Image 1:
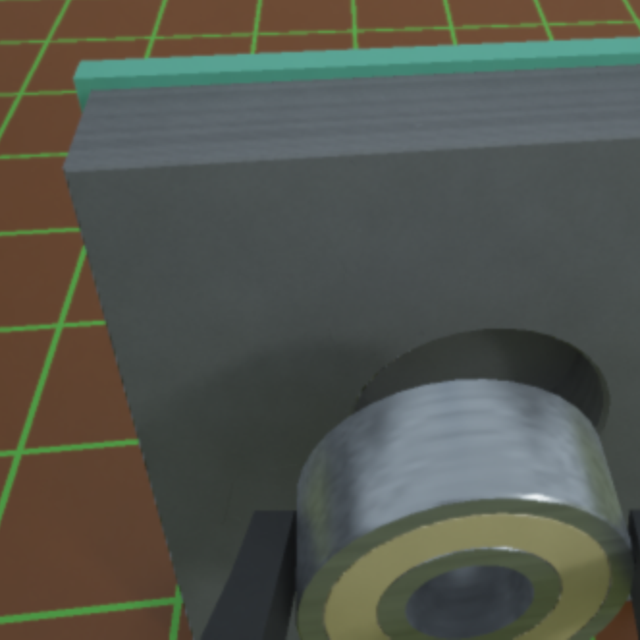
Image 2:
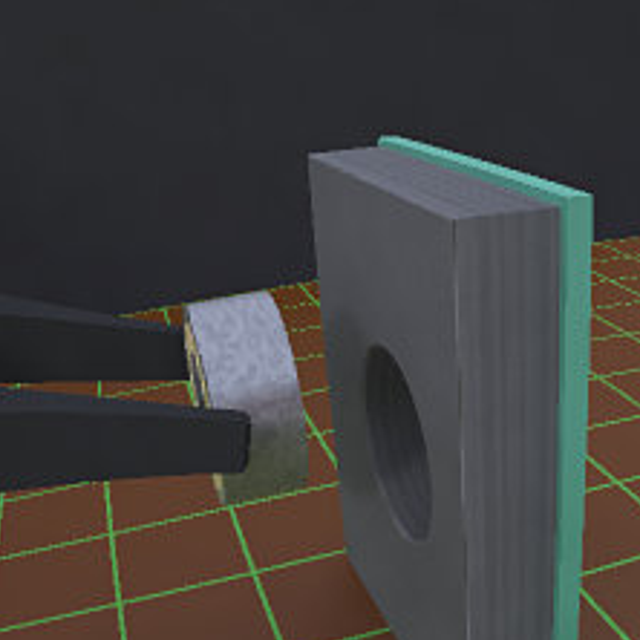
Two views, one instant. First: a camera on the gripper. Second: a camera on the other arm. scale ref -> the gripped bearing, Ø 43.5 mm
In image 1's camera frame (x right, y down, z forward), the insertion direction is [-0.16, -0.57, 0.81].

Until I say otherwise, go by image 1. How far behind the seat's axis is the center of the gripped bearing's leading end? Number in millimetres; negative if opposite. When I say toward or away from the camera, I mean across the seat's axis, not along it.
-15.8

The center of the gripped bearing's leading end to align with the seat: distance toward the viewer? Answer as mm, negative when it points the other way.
-15.8

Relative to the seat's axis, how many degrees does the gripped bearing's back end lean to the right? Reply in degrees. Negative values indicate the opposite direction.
0.0

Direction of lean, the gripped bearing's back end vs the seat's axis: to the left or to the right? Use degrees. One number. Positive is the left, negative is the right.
0.0
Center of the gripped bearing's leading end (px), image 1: [453, 485]
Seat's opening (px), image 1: [480, 424]
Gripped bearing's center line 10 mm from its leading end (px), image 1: [462, 549]
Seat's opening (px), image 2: [393, 445]
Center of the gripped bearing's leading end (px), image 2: [280, 390]
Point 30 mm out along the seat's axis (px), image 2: [261, 474]
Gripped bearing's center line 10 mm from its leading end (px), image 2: [235, 399]
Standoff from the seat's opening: 22.1 mm
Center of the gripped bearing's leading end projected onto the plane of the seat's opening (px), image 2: [377, 371]
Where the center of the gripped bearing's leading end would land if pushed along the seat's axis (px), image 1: [436, 367]

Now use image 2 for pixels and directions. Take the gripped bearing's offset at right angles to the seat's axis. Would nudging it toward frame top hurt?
Yes

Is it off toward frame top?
Yes
